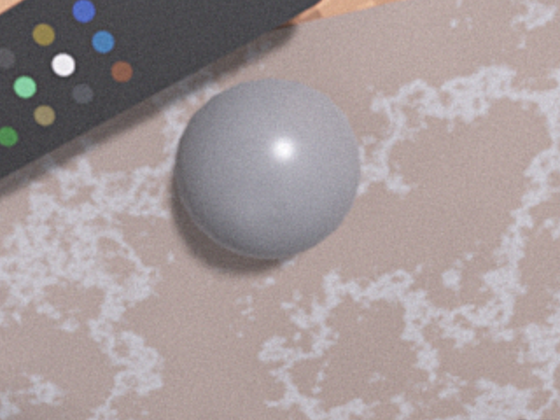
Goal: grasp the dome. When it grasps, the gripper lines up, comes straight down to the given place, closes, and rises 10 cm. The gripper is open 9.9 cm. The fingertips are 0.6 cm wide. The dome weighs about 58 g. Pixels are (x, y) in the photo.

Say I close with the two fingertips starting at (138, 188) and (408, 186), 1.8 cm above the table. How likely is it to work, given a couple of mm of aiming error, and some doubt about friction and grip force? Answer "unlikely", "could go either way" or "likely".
could go either way
